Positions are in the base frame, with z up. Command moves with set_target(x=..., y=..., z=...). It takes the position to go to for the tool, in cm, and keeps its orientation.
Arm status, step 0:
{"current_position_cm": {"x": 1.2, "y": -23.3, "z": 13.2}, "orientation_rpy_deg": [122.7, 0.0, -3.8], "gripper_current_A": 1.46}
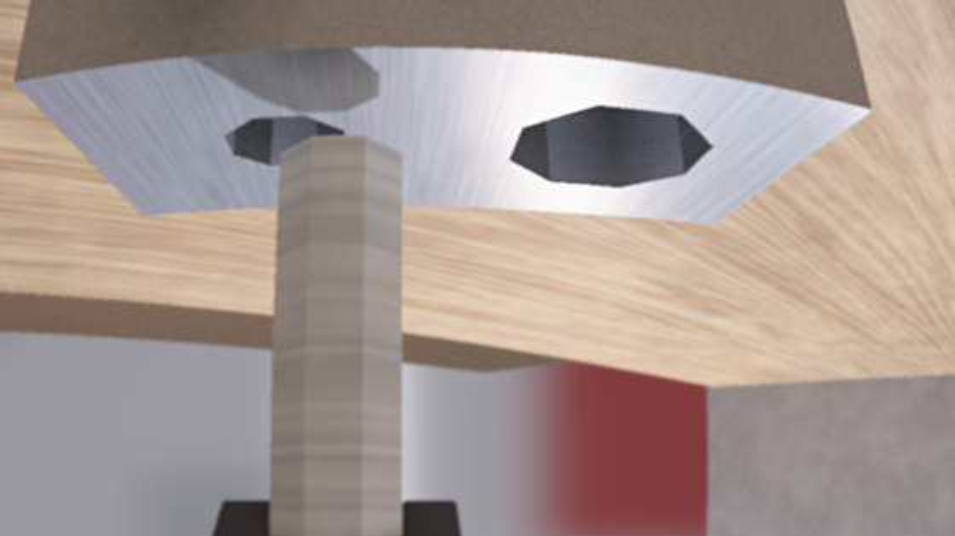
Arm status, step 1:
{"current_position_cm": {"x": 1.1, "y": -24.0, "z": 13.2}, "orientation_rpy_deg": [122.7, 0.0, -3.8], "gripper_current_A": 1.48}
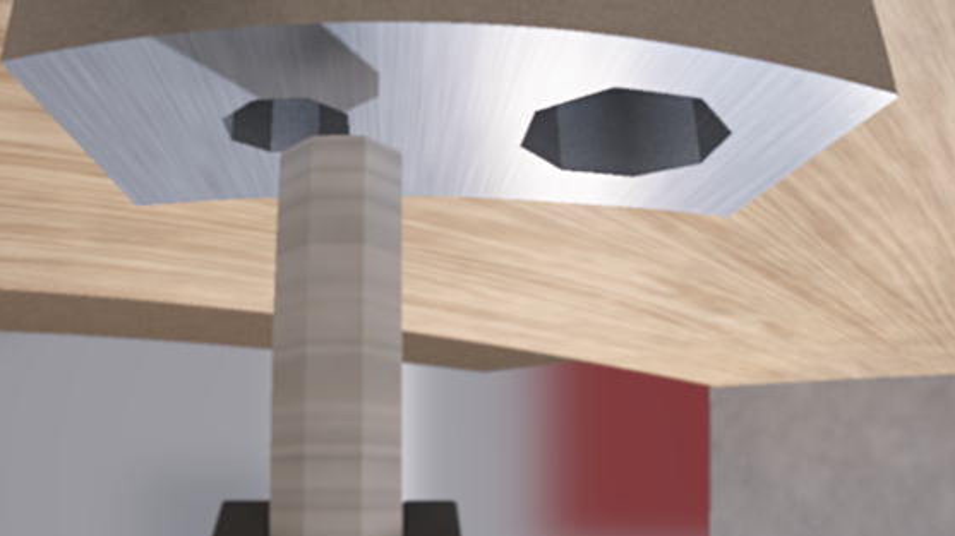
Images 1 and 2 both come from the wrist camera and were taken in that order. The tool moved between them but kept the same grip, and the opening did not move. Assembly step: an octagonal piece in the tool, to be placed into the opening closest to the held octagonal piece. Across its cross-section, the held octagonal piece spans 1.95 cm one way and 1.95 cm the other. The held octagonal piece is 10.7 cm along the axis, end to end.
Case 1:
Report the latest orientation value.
[122.7, 0.0, -3.8]
